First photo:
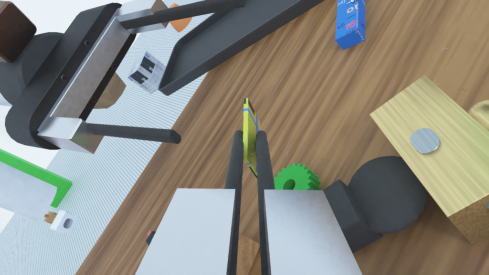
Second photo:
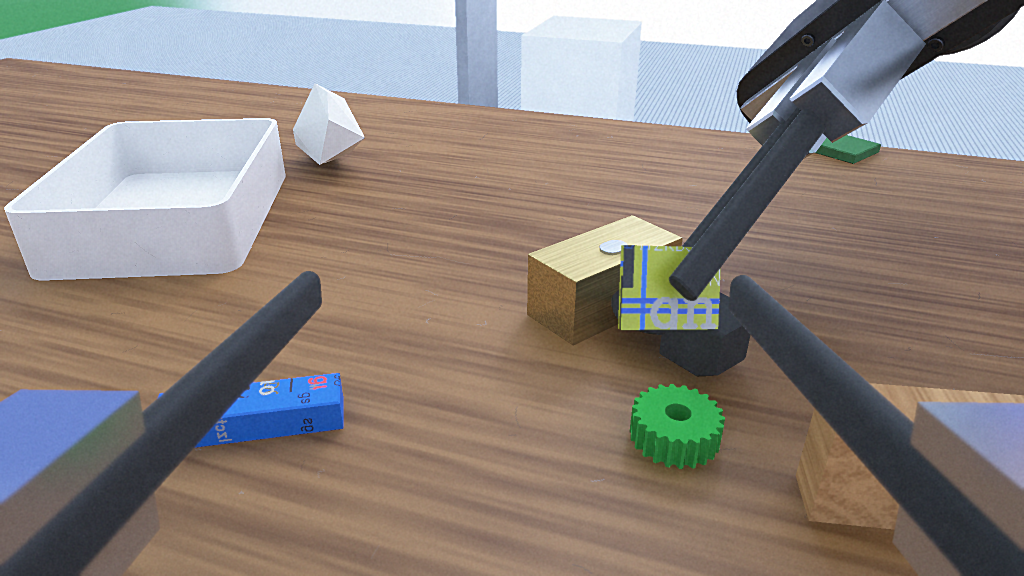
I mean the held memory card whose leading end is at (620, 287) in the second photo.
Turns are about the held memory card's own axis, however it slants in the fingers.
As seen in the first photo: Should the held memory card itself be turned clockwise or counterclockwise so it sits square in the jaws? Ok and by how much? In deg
Clockwise, 16°
